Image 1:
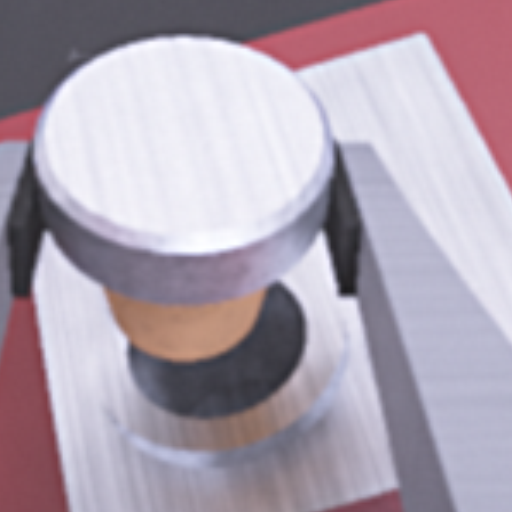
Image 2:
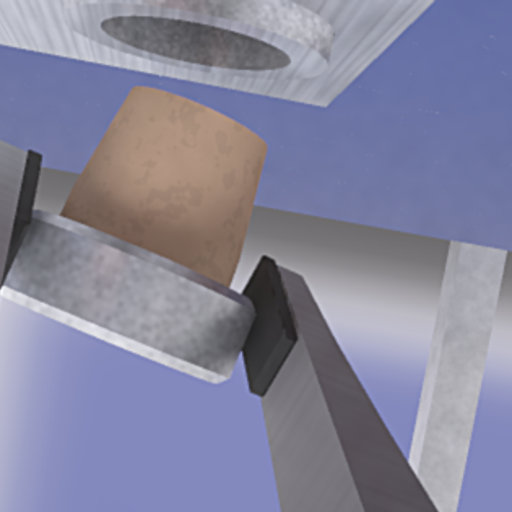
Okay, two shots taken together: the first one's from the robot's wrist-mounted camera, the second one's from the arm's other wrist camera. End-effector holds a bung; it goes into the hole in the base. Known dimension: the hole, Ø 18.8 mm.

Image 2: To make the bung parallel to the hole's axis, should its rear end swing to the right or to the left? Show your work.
Leading end at [199, 119]
20 mm back along its center line: [122, 306]
If it were straight, that would be at [165, 319]
The difference has a component of 44.2 px to the left
At about 10.04 px/mm, that's 44.2 / 10.04 = 4.4 mm
Its rear end leans asin(4.4 / 20) = 13° that way, so its leading end points to the right
Answer: right

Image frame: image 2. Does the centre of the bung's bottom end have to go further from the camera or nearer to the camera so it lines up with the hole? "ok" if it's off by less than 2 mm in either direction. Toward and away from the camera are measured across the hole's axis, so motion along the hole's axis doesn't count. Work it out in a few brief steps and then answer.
Image 2: leading end at [199, 119], hole at [196, 44]
Image 1: leading end at [184, 298], hole at [216, 339]
Let g be the gap along the axis, d the offset away from image 2's camera, and s the offset to the right in image 2
s ≈ 1.6 mm
In image 2 it looks 6.9 mm out along the axis: 0.98 g + 0.2 d = 6.9
In image 1 it looks 4.8 mm out along the axis: 0.59 g + 0.8 d + 0.05 s = 4.8
Solving: g = 6.9 mm, d = 0.8 mm
Answer: ok

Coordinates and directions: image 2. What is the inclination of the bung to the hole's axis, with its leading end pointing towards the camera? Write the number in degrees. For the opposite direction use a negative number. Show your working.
If it were straight, the bung would be seen about 82° from end-on
It's seen about 80° from end-on
Its rear end leans 82 - 80 = 2° nearer to the camera, so its leading end points further from the camera
Answer: -2
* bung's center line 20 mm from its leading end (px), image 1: [184, 157]
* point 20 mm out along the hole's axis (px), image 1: [170, 214]
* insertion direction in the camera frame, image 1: [0.24, 0.64, 0.73]
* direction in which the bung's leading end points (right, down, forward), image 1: [0.02, 0.66, 0.75]
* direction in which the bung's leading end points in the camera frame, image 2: [0.38, -0.92, -0.02]
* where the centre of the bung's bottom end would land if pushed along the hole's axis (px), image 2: [211, 49]
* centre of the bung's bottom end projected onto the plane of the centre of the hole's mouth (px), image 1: [199, 337]

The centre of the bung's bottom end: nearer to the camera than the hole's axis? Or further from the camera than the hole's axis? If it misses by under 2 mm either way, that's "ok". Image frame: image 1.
ok

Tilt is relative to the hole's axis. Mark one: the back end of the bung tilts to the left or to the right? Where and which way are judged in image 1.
right

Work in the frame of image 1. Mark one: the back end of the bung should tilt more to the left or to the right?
left
